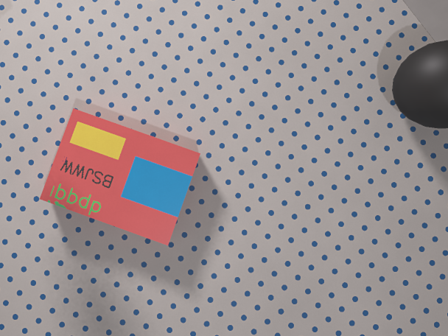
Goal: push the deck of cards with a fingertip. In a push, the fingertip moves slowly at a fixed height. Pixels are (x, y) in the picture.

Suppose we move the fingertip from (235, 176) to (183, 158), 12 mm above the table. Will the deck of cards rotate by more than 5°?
Yes.

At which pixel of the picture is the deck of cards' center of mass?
(122, 175)

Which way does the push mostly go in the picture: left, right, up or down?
left
